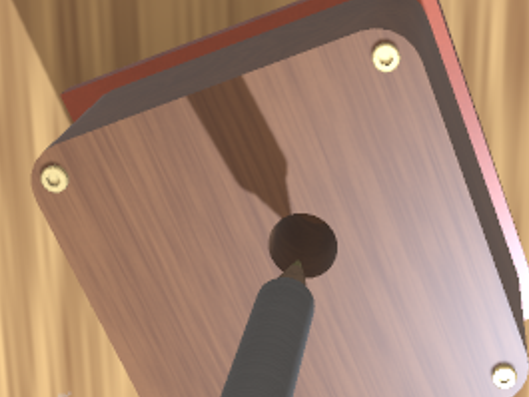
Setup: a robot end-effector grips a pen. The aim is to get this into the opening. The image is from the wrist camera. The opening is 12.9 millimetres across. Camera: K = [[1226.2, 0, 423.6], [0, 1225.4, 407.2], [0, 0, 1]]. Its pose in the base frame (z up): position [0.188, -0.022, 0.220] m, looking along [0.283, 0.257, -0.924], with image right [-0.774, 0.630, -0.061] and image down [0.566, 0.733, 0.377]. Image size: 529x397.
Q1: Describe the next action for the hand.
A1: It's lined up and straight, so slide it straight in.
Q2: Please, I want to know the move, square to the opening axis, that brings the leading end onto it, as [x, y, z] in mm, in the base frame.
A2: [0.1, -0.1, 0.0]
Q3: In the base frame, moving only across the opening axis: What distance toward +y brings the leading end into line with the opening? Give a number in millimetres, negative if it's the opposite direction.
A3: 0
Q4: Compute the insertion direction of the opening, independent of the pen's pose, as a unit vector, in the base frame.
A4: [-0.03, -0.10, -0.99]
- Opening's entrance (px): (303, 246)
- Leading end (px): (298, 262)
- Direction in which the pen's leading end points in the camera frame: [0.02, -0.47, 0.88]
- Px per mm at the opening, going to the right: 5.5
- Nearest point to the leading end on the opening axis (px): (297, 262)
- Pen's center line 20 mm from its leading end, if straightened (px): (284, 307)
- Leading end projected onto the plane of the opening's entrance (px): (303, 246)
